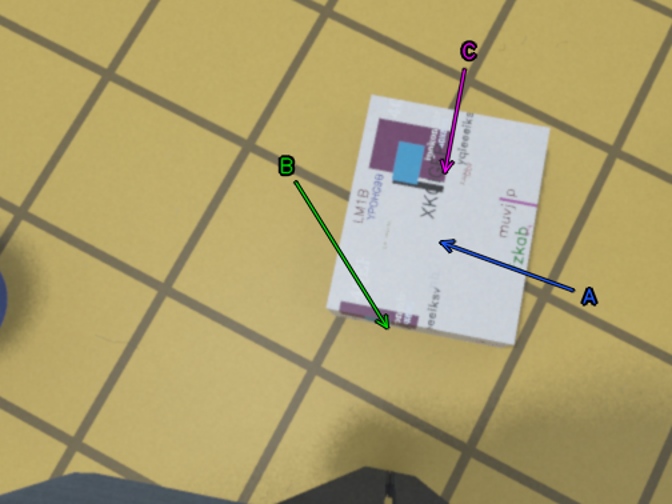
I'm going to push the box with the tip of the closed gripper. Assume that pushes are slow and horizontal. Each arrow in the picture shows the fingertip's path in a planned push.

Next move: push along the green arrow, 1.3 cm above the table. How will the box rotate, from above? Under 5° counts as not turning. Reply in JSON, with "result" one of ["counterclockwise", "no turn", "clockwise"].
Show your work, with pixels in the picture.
The push goes from [295, 182] to [387, 327].
In the picture, it goes mostly down.
The center of mass is at [437, 225].
The push's line passes left of the center of mass.
Pushing down, left of the center of mass, turns it counterclockwise.
Answer: {"result": "counterclockwise"}
